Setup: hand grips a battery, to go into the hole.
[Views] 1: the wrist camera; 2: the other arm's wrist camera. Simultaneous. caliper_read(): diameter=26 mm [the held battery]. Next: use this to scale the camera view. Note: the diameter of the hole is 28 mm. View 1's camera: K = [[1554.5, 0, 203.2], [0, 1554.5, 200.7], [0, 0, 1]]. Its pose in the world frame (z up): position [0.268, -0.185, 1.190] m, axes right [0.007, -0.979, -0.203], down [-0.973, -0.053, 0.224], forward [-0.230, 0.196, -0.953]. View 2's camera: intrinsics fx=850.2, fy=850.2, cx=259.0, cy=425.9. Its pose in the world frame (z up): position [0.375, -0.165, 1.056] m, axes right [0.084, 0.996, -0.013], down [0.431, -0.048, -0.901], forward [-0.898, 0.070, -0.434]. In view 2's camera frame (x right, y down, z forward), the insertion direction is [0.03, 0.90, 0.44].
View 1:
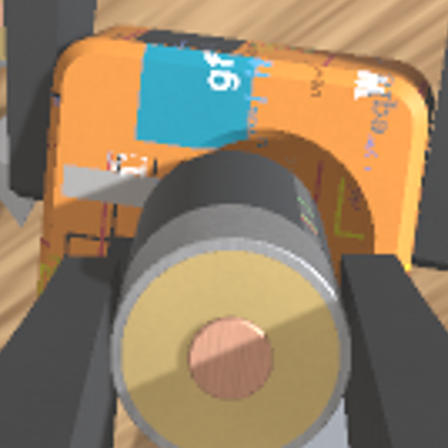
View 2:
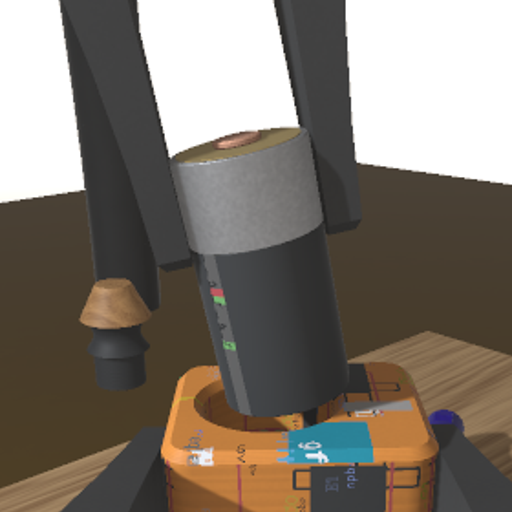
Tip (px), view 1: [229, 242]
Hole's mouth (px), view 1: [262, 239]
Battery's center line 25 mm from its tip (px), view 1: [230, 292]
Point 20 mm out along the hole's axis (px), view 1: [237, 278]
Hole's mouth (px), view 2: [268, 399]
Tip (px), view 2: [288, 388]
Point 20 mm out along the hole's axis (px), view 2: [266, 307]
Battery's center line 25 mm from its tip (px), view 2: [264, 274]
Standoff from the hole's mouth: 0.22 cm
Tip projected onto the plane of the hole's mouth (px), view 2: [288, 398]
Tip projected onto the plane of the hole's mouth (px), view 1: [232, 238]
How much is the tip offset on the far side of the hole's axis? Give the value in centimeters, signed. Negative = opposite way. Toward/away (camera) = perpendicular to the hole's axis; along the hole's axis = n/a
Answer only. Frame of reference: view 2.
0.05
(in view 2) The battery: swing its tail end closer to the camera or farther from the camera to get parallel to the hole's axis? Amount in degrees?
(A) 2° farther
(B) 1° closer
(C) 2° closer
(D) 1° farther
A
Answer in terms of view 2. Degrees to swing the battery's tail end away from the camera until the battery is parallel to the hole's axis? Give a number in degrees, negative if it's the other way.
2
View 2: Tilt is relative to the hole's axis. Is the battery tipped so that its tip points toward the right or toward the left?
Its tip points toward the right.
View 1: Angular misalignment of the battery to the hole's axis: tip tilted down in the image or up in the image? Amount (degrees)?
1° down
